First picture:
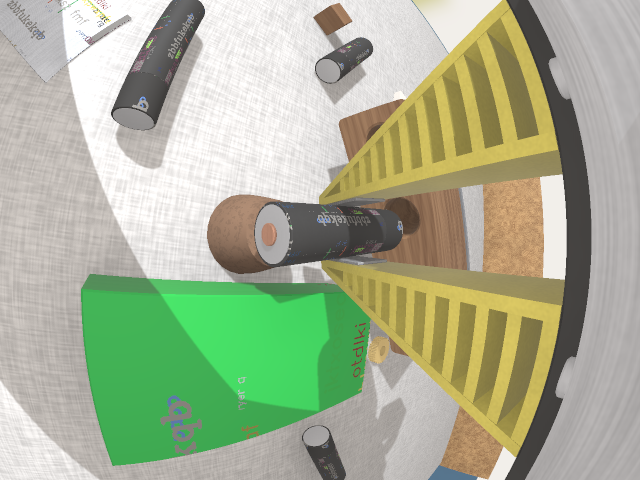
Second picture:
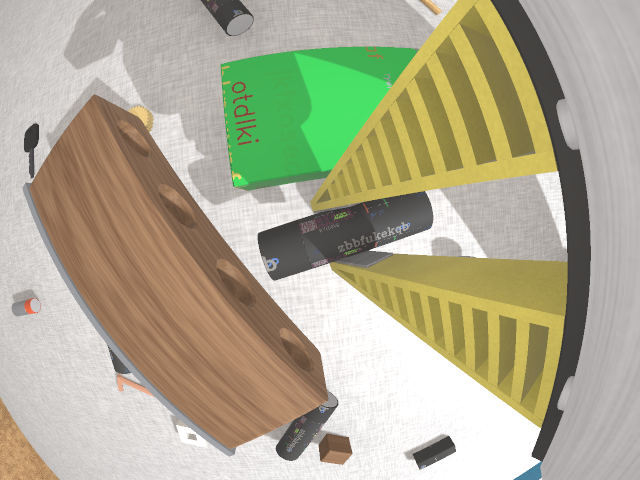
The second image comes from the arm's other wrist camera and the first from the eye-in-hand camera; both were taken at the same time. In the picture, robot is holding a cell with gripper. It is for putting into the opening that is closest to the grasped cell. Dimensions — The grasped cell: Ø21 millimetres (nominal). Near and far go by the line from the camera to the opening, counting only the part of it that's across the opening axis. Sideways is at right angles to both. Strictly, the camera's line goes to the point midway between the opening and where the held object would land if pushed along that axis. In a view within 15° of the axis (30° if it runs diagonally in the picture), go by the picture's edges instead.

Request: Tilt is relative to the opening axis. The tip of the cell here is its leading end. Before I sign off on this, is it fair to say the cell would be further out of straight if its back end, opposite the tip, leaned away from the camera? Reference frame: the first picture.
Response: No

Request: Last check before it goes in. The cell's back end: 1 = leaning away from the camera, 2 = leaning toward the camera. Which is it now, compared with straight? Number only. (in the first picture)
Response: 2

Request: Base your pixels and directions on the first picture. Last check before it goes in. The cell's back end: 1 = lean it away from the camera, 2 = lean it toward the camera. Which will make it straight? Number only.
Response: 1

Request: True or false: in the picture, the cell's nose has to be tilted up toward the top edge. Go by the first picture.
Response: True

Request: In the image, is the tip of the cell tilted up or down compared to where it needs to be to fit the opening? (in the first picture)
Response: down

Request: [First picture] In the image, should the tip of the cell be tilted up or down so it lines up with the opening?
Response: up
